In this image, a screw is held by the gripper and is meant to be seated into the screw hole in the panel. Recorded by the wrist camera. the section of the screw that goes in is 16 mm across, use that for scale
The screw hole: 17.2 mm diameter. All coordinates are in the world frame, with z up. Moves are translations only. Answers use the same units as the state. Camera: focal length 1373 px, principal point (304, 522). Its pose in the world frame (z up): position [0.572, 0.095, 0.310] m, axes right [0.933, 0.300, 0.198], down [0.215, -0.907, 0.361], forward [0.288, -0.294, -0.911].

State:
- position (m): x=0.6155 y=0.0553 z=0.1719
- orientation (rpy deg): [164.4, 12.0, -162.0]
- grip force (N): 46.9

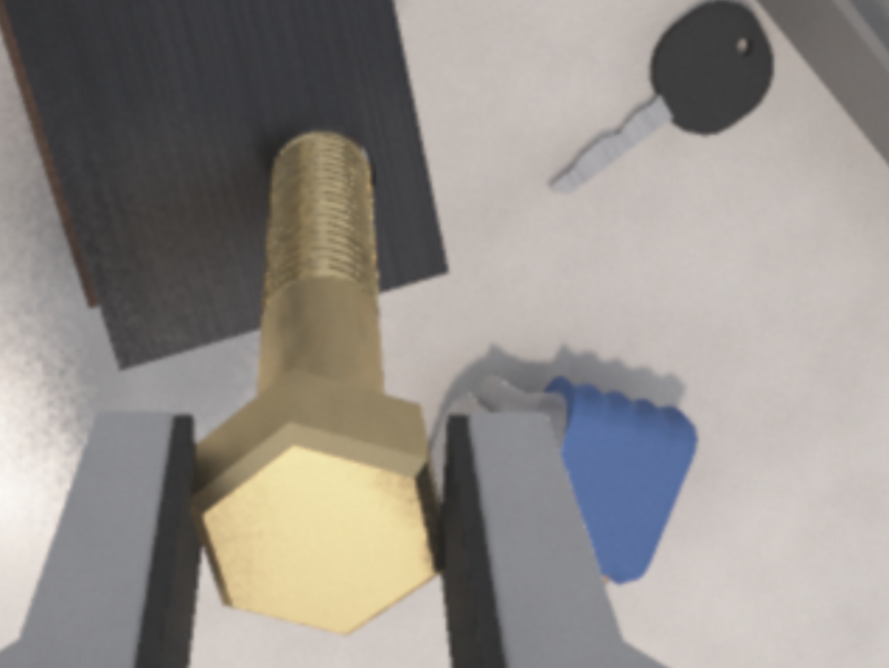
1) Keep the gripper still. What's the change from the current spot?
x=0.0000 y=0.0000 z=0.0000
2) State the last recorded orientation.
[164.4, 12.0, -162.0]
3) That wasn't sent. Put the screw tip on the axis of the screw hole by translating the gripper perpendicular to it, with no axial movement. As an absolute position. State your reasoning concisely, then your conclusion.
Now at x=0.6155 y=0.0553 z=0.1719
Move by x=0.0016 y=-0.0005 z=0.0000
x: 0.6155 + 0.0016 = 0.6171
y: 0.0553 - 0.0005 = 0.0548
z: 0.1719 + 0.0000 = 0.1719
So: x=0.6171 y=0.0548 z=0.1719
